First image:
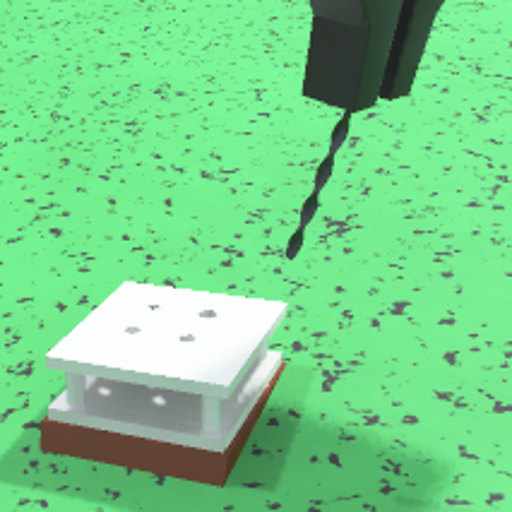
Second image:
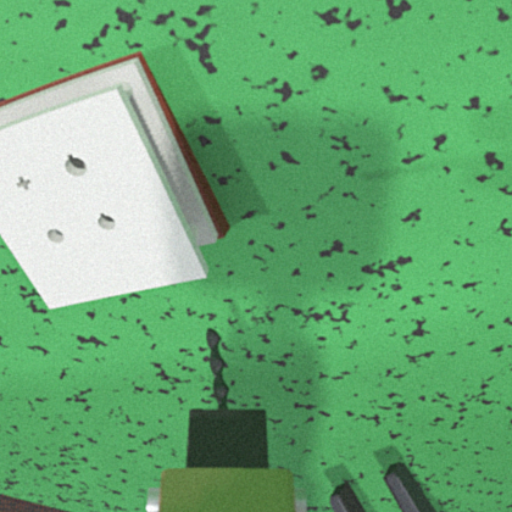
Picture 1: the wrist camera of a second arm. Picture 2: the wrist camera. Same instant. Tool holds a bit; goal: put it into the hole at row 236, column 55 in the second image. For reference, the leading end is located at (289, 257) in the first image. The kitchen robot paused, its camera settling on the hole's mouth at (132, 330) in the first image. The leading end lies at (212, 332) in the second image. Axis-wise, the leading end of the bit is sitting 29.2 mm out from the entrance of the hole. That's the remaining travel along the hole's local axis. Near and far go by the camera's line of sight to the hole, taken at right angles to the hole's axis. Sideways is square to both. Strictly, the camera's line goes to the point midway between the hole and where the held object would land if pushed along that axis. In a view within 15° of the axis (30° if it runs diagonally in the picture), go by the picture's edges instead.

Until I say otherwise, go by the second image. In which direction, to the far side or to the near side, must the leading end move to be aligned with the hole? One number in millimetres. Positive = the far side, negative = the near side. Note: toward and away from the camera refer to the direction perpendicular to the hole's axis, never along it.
16.8
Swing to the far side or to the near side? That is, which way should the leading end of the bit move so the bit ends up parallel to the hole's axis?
Near side
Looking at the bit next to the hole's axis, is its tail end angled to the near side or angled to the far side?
Near side
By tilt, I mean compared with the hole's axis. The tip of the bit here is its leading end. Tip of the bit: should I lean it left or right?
Right.
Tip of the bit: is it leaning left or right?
Left.
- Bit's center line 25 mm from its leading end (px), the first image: (335, 143)
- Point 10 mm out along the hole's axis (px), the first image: (132, 293)
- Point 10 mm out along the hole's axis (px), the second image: (42, 260)
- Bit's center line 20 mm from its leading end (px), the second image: (222, 396)
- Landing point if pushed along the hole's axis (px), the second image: (232, 247)
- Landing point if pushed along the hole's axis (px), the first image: (277, 379)
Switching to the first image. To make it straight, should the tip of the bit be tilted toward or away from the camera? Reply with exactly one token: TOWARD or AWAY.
TOWARD
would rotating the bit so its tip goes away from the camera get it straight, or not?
no
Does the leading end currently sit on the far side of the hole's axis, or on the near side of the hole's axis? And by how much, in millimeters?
Near side, 26.6 mm
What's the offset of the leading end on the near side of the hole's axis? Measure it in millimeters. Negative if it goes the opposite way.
26.6
